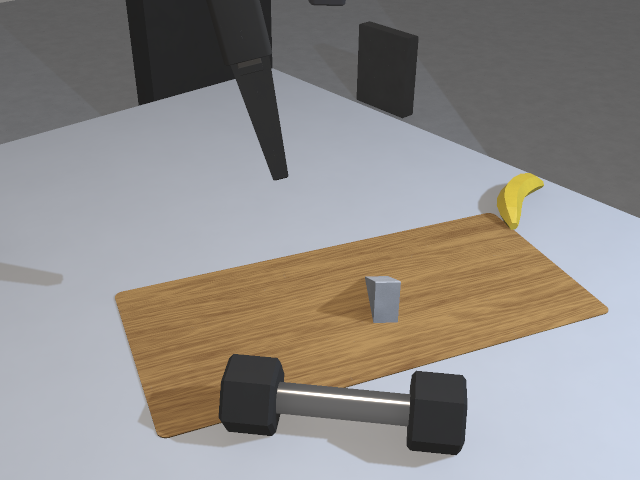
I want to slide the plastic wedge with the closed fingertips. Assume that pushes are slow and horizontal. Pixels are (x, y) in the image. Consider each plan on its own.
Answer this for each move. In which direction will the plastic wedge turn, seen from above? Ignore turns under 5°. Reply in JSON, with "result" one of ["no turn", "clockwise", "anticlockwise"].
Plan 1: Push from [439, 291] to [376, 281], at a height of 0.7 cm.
{"result": "anticlockwise"}
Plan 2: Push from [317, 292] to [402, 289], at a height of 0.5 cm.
{"result": "clockwise"}
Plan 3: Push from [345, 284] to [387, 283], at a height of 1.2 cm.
{"result": "clockwise"}
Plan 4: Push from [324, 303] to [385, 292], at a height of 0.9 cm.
{"result": "clockwise"}
